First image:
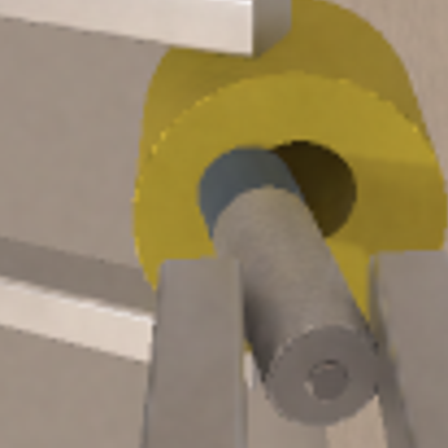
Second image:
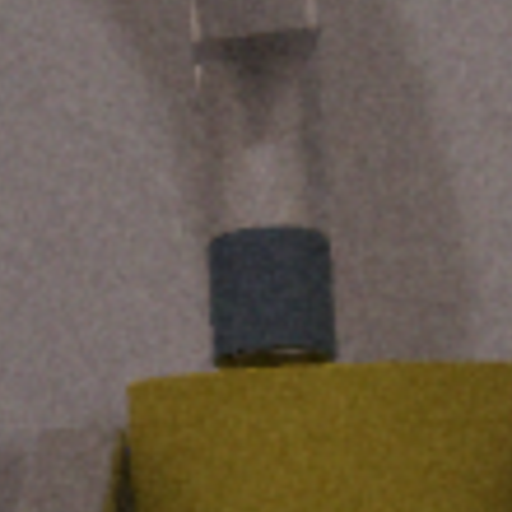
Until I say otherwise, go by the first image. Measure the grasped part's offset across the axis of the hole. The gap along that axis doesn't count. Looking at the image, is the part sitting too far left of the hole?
Yes

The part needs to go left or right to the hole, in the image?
Right

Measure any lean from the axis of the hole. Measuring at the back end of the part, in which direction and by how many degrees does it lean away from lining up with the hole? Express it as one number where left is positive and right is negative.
-10°

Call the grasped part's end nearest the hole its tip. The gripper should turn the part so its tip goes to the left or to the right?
So the tip goes to the right.

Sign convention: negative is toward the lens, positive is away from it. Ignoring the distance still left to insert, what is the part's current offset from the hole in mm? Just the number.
-2.1

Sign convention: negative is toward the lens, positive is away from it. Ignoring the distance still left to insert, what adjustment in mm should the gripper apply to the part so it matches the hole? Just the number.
2.1
